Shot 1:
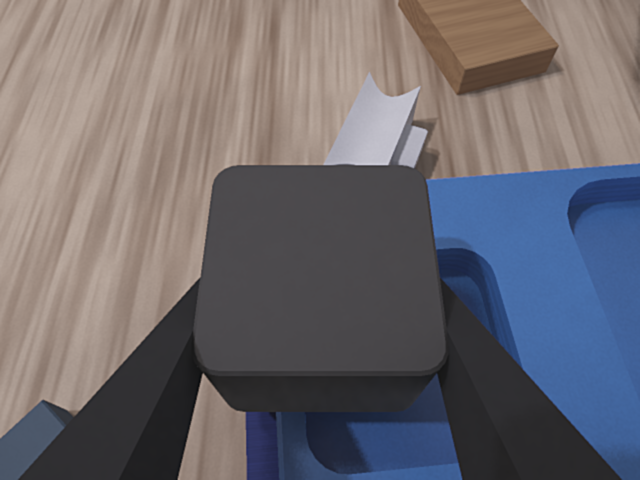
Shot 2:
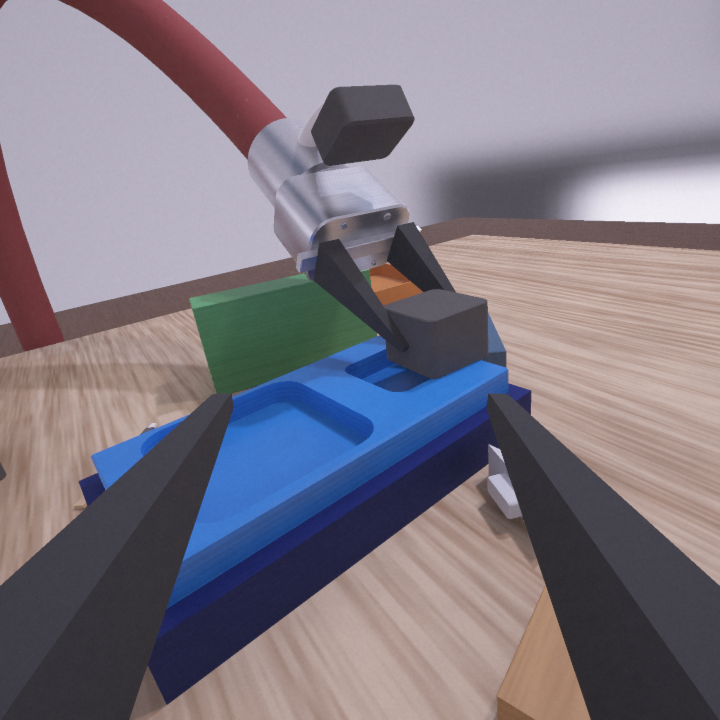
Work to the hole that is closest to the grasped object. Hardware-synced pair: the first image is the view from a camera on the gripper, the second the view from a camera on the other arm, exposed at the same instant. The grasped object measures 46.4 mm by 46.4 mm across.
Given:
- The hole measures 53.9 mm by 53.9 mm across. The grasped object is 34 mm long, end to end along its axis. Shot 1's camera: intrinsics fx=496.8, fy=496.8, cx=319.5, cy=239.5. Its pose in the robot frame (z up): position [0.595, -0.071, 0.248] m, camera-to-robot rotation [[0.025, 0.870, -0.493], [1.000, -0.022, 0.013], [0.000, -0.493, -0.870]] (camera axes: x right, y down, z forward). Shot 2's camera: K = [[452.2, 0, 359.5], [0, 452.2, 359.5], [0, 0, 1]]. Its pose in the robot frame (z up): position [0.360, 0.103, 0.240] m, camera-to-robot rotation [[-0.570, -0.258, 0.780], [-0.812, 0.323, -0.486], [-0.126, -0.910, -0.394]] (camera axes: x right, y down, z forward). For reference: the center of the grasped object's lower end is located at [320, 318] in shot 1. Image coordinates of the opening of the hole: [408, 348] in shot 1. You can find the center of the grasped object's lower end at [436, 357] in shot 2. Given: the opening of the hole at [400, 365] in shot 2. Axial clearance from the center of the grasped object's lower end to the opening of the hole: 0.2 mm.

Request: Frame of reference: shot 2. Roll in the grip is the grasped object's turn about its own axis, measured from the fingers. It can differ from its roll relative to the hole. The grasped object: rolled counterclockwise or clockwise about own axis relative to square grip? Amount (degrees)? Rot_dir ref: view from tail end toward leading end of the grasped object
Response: 0 degrees
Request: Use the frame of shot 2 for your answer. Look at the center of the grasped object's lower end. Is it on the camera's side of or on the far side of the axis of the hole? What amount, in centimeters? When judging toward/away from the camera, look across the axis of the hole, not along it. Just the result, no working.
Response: 0.8 cm to the far side
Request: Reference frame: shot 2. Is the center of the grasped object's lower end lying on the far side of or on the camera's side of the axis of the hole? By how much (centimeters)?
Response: 0.8 cm to the far side
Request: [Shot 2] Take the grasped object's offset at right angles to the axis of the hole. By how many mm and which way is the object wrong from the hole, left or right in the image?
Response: 22 mm right
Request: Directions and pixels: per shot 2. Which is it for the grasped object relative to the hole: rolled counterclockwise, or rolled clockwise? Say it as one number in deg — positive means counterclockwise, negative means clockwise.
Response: -5
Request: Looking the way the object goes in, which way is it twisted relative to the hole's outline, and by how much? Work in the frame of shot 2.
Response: Clockwise, 5°
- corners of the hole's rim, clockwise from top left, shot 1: [292, 261], [486, 245], [548, 453], [309, 478]
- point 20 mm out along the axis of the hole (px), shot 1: [422, 319]
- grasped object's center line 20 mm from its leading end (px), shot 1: [320, 286]
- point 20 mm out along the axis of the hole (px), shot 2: [397, 334]
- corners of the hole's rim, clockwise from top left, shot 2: [338, 369], [401, 341], [465, 360], [399, 395]
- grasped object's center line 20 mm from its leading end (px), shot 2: [434, 326]
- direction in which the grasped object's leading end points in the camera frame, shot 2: [0.13, 0.91, 0.39]
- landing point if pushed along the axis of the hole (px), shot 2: [436, 357]
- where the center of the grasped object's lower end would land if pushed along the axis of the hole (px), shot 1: [320, 318]
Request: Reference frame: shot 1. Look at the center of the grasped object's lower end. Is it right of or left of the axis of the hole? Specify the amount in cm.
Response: 2.3 cm left
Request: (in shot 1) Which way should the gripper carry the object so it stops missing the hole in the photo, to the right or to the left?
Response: It should carry it to the right.
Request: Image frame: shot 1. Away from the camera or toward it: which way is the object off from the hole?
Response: away
